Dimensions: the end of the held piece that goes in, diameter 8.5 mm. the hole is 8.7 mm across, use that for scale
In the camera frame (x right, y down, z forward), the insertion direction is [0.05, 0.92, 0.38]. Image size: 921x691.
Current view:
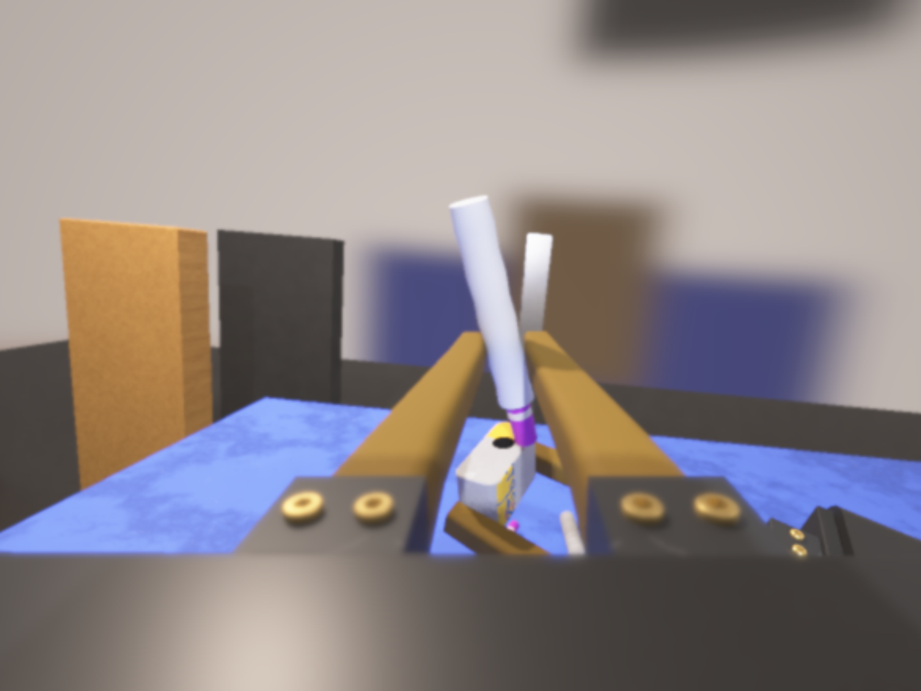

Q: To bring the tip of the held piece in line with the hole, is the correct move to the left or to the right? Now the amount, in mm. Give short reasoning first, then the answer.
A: Tip at (526, 439), hole at (503, 442)
Gap along the axis ≈ 3.0 mm
Pushed straight in, it lands at (526, 446)
Its miss has a component of 22.8 px to the right
Scale that way ≈ 2.72 px/mm
Offset = 22.8 / 2.72 = 8.4 mm
So: left, 8.4 mm
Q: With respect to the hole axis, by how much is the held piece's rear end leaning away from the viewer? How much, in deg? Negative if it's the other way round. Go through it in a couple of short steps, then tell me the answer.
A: If it were straight, the held piece would be seen about 57° from end-on
It's seen about 55° from end-on
Its rear end leans 57 - 55 = 2° toward the viewer, so its tip points away from the viewer
So: -2
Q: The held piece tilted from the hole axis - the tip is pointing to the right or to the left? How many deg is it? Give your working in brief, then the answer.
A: Tip at (526, 439)
50 mm back along its center line: (495, 313)
If it were straight, that would be at (523, 307)
The difference has a component of 28.7 px to the left
At about 3.12 px/mm, that's 28.7 / 3.12 = 9.2 mm
Its rear end leans asin(9.2 / 50) = 11° that way, so its tip points to the right
So: right, 11°
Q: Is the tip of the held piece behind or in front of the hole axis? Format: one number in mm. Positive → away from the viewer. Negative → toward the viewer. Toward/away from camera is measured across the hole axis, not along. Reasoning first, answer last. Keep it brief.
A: Tip at (526, 439), hole at (503, 442)
Gap along the axis ≈ 3.0 mm
Pushed straight in, it lands at (526, 446)
Its miss has a component of 4.6 px toward the viewer
Scale that way ≈ 1.54 px/mm
Offset = 4.6 / 1.54 = 3.0 mm
So: -3.0
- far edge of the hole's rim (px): (503, 436)
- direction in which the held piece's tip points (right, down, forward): [0.23, 0.89, 0.40]
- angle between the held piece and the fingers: 81°
